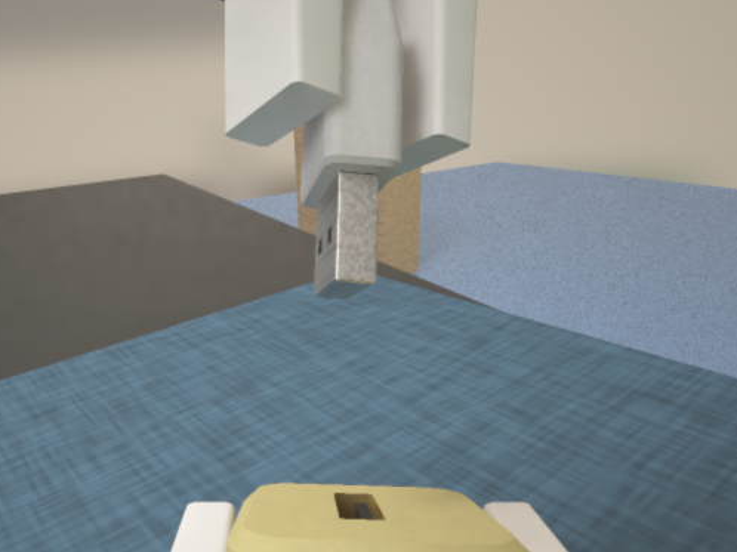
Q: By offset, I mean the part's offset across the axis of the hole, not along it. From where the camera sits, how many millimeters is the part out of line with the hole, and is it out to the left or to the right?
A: 2 mm, to the left
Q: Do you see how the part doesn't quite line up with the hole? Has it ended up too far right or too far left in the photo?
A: It's ended up too far left.
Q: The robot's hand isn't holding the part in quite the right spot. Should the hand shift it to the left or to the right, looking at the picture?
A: It should shift it to the right.
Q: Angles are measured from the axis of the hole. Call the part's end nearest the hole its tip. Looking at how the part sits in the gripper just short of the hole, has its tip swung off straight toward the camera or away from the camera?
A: Its tip has swung 2° toward the camera.
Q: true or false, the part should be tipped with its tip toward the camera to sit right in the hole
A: false
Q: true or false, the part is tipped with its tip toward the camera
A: true
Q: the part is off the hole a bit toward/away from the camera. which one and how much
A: toward, 2 mm
